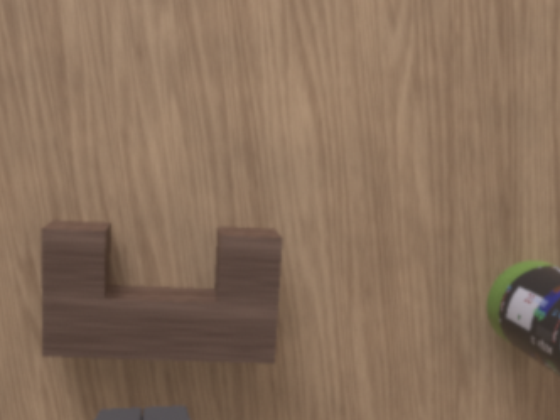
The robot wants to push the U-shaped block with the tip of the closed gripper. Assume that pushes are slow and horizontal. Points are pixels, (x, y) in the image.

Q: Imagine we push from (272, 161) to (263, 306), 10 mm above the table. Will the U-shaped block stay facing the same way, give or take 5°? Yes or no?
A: No
